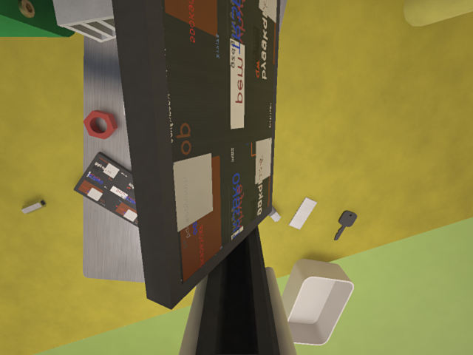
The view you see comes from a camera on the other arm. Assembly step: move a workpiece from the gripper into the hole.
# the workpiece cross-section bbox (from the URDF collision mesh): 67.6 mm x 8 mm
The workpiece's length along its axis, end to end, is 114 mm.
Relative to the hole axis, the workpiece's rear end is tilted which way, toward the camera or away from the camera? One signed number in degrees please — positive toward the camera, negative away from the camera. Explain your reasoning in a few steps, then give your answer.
If it were straight, the workpiece would be seen about 58° from end-on
It's seen about 60° from end-on
Its rear end leans 60 - 58 = 2° away from the camera, so its tip points toward the camera
=> -2

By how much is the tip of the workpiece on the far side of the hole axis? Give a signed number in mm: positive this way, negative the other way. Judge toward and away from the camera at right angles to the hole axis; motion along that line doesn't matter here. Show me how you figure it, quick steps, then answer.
Tip at (228, 244), hole at (236, 256)
Gap along the axis ≈ 2.5 mm
Pushed straight in, it lands at (228, 250)
Its miss has a component of 6.8 px away from the camera
Scale that way ≈ 1.67 px/mm
Offset = 6.8 / 1.67 = 4.1 mm
=> +4.1

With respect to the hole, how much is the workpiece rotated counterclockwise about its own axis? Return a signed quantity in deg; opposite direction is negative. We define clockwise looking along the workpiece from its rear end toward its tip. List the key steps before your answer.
Across its tip, its midline runs from (220, 242) to (235, 246)
Matched to the hole, that would run from (219, 244) to (236, 244)
So it's rolled about 28° clockwise
=> -28
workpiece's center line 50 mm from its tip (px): (226, 95)
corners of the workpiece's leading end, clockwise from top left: (152, 300), (256, 211), (269, 213), (171, 309)
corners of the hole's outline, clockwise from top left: (226, 213), (246, 213), (258, 354), (214, 354)
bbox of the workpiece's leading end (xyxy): [152, 211, 269, 309]
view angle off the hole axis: 55 degrees
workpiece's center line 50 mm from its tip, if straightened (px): (226, 95)
